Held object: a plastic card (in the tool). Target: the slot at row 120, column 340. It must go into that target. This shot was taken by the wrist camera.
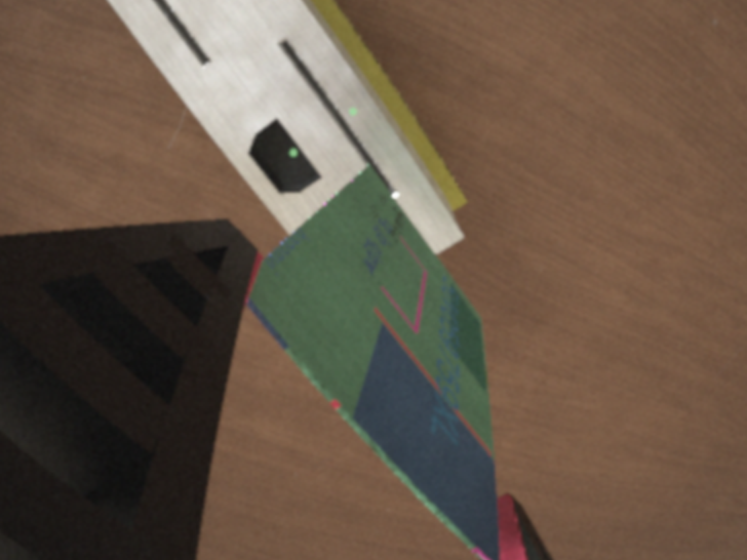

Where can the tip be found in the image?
(426,244)
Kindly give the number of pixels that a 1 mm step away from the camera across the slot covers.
3.5
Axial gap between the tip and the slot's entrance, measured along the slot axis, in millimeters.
Unclear from nearly end-on: roughly 4 to 19 mm. A side view would help.
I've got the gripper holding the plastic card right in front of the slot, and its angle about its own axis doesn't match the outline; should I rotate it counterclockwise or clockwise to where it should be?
Rotate it 4° clockwise.
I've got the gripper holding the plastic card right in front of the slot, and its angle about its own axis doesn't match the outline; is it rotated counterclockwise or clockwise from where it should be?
It's rotated 4° counterclockwise from where it should be.
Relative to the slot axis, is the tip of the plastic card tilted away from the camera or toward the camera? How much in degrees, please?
9 degrees away
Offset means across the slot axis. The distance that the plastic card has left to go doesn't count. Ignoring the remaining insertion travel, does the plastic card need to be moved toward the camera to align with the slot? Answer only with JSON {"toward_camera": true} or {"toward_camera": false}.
{"toward_camera": true}
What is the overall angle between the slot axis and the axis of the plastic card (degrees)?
13
